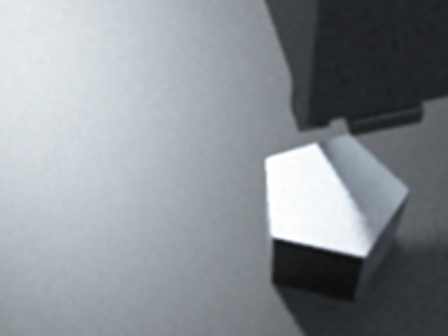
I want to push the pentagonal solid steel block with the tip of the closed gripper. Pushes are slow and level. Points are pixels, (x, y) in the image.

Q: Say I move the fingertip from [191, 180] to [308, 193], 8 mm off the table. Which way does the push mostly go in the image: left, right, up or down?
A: right

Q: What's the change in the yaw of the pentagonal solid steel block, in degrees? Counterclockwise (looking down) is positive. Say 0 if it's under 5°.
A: -19
